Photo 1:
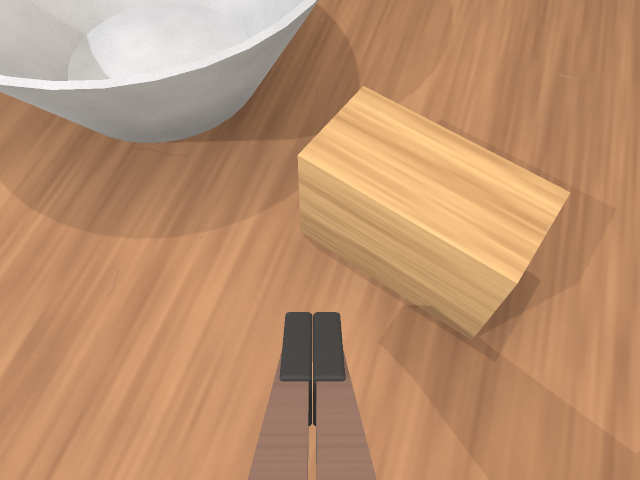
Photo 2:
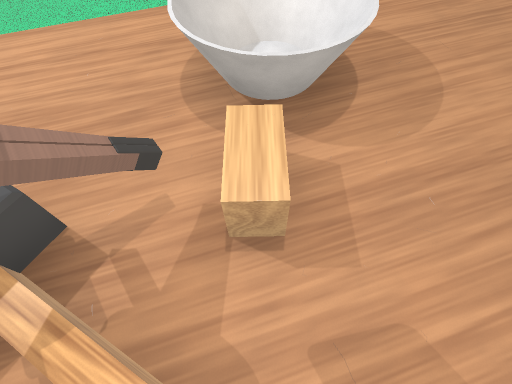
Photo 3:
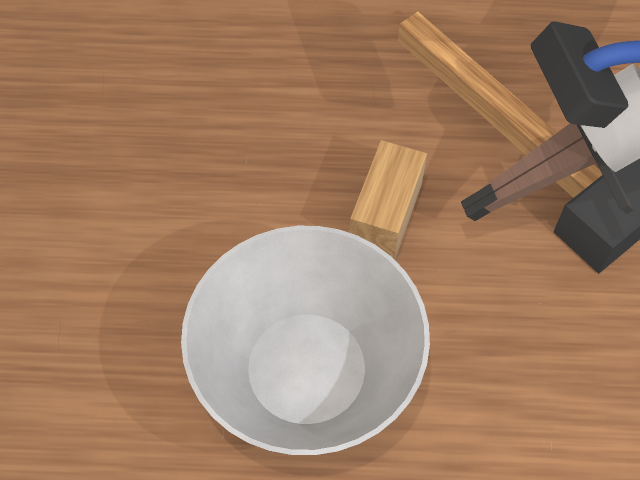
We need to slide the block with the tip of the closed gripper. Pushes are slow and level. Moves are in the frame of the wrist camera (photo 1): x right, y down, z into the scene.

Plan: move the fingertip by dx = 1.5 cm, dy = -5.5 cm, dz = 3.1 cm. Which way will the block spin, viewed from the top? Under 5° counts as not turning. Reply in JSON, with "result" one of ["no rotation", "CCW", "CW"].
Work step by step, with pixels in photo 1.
The push goes from (312, 334) to (358, 150).
In photo 1, it goes mostly up.
The center of mass is at (418, 214). Projected to the push's height, it's at (429, 181).
The push's line passes left of the center of mass.
Pushing up, left of the center of mass, turns it clockwise.
Answer: {"result": "CW"}
